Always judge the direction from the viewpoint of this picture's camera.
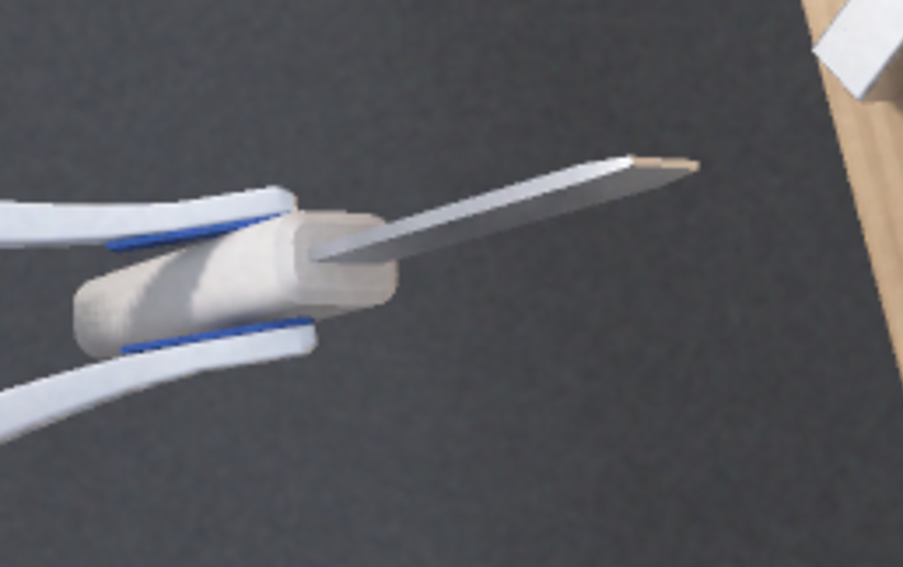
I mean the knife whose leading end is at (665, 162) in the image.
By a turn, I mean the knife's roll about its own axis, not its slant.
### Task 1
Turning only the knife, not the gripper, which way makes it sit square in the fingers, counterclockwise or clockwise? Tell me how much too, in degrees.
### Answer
counterclockwise, 6.2°

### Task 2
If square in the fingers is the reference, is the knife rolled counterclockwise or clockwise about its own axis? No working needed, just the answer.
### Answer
clockwise
